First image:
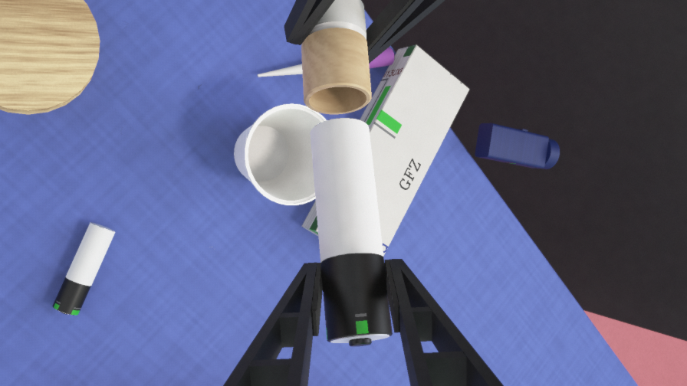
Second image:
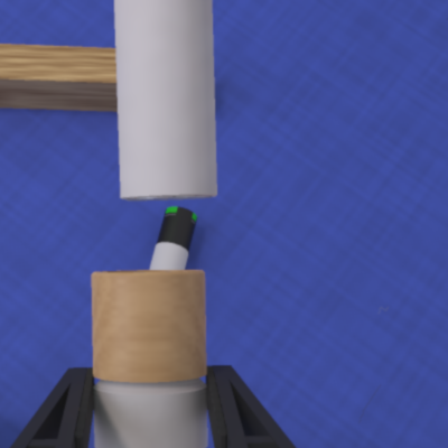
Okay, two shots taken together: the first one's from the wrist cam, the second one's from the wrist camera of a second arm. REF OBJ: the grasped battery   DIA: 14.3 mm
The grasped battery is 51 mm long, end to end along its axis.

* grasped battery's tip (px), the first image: [339, 129]
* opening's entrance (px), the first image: [337, 100]
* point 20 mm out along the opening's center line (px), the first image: [342, 173]
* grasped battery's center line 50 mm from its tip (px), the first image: [359, 339]
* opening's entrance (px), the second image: [148, 271]
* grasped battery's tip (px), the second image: [169, 199]
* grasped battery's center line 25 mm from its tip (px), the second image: [163, 27]
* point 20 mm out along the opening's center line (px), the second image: [145, 140]
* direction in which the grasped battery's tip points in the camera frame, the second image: [0.03, 1.00, 0.06]
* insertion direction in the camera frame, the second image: [0.02, 1.00, 0.03]
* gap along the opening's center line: 10.7 mm
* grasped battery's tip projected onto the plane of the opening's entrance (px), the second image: [170, 271]
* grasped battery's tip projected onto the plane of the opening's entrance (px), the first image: [336, 90]
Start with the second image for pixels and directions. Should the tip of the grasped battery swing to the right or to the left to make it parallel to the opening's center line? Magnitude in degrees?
left, 1°
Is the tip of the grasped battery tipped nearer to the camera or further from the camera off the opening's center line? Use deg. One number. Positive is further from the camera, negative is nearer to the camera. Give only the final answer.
2
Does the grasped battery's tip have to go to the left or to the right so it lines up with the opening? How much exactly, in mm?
left, 3.3 mm
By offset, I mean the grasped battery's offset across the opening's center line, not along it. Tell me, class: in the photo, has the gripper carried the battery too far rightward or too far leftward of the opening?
It has carried it too far rightward.
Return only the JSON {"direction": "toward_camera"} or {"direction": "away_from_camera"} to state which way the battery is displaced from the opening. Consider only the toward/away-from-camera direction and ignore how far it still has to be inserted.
{"direction": "toward_camera"}
